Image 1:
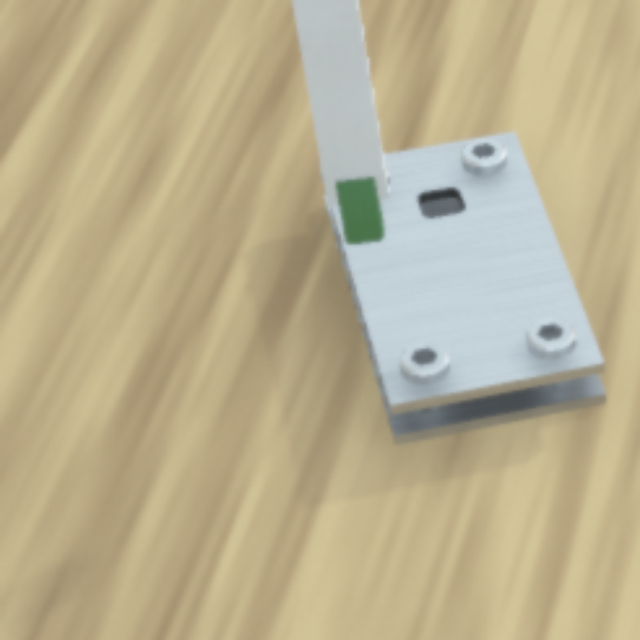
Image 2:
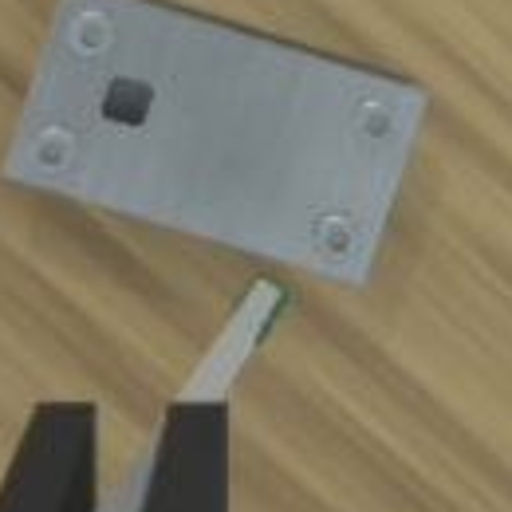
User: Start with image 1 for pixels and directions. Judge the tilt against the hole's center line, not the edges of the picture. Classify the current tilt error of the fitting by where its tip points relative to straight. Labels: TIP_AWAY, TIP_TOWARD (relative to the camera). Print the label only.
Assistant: TIP_TOWARD

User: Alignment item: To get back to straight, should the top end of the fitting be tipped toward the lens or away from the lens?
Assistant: The top end should be tipped 15° toward the lens.

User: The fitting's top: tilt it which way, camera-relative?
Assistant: Toward the camera.

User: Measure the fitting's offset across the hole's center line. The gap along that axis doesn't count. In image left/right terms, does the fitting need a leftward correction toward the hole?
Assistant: No

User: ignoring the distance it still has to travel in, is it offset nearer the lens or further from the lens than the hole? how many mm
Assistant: nearer the lens, 24.8 mm

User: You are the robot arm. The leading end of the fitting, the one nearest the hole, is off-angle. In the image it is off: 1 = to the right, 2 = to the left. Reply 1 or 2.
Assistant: 1
